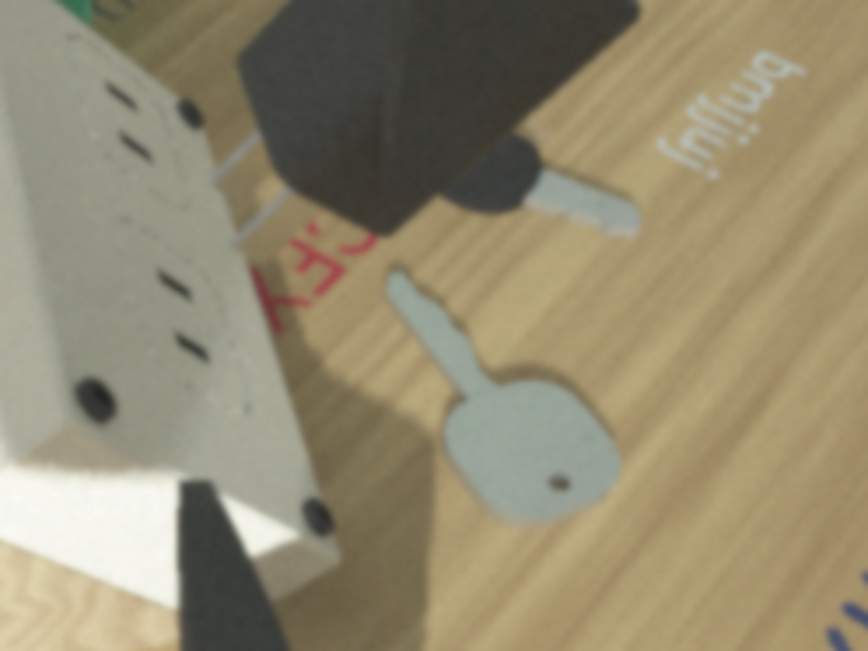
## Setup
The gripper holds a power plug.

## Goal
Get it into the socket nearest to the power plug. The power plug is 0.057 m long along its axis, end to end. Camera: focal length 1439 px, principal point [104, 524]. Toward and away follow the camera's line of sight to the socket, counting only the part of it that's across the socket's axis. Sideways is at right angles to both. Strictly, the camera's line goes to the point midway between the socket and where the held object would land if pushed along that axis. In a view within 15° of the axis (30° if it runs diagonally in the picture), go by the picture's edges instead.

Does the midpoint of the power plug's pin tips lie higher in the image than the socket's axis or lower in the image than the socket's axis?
higher

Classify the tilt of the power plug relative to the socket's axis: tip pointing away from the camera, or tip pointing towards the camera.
away

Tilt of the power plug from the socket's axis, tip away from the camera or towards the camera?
away

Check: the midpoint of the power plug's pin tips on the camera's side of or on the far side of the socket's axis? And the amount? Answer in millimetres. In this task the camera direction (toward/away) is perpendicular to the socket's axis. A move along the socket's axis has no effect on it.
camera's side, 7 mm

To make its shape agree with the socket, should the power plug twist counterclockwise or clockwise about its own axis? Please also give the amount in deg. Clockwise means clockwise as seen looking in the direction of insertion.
0°
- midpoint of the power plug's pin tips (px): [234, 223]
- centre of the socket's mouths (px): [183, 316]
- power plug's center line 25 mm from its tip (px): [361, 100]
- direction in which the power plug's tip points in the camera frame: [-0.62, 0.53, 0.58]

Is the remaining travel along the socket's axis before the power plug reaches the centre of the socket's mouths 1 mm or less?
no
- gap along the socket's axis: 18 mm
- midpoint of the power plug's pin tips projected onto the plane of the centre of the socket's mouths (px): [143, 293]
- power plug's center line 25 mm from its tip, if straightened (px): [377, 113]
